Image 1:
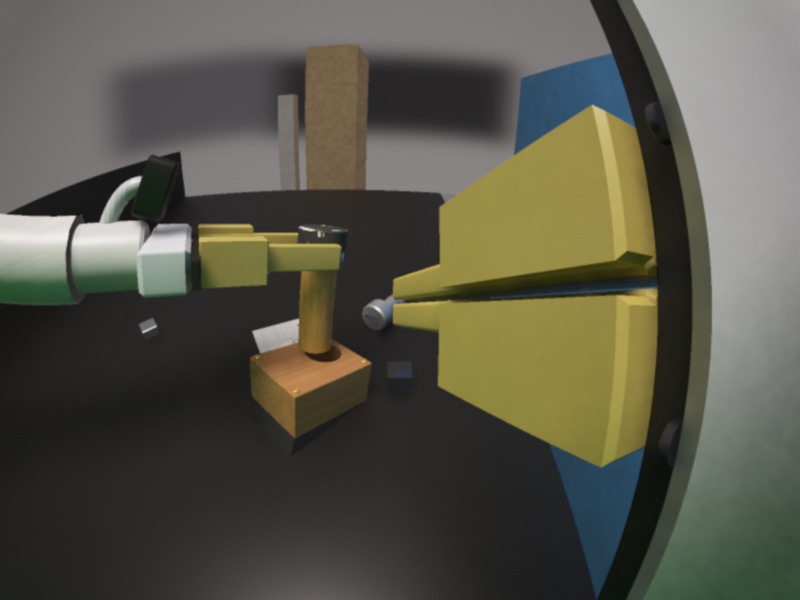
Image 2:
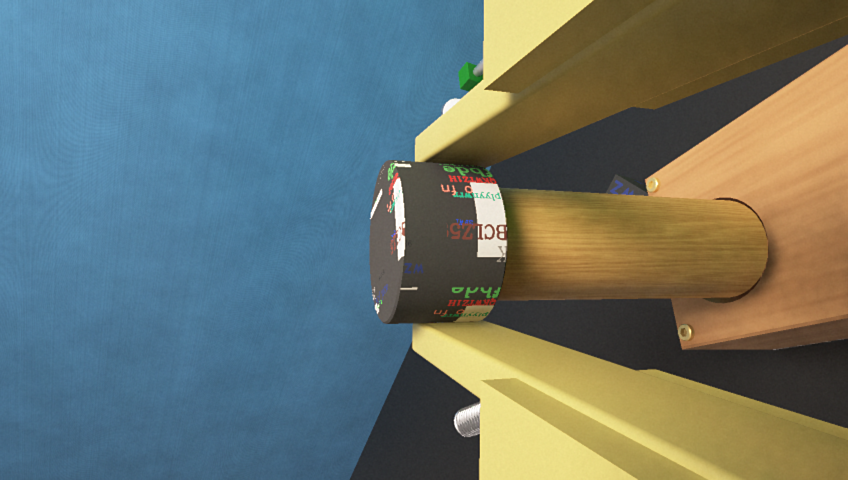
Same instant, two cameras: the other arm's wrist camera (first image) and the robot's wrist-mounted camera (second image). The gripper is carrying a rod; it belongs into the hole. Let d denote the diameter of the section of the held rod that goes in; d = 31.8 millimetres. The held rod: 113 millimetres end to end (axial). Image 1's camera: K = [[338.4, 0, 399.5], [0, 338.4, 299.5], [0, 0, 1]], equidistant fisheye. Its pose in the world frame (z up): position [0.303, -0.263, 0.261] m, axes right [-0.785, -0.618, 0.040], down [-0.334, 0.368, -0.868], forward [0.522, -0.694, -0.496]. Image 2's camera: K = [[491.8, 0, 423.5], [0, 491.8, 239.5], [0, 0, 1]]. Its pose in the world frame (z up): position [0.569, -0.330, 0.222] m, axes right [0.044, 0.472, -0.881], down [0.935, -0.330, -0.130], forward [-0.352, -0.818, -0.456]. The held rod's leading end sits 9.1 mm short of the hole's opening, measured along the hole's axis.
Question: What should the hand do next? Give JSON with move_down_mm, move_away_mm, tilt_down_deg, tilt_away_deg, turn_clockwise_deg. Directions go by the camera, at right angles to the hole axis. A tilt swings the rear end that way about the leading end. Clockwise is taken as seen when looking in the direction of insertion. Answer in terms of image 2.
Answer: {"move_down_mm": 0.5, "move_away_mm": 9.8, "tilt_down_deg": -2, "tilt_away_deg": 1, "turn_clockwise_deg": 0}
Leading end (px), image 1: (314, 345)
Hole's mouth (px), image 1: (323, 352)
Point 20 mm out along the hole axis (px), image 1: (324, 334)
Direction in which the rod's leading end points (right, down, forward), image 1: [-0.15, 0.94, 0.31]
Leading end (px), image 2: (721, 248)
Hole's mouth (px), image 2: (718, 250)
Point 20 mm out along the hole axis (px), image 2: (671, 246)
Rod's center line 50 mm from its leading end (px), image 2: (589, 246)
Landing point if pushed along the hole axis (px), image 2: (743, 250)
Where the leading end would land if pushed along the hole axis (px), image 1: (313, 353)

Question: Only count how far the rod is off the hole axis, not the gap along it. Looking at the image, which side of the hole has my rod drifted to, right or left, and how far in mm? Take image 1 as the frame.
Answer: Left, 9 mm

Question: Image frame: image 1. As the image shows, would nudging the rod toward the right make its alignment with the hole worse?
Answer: No

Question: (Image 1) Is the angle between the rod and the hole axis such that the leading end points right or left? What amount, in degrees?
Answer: Right, 1 deg

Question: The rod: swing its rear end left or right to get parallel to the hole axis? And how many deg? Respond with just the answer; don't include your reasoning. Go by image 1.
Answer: Right, 1 deg
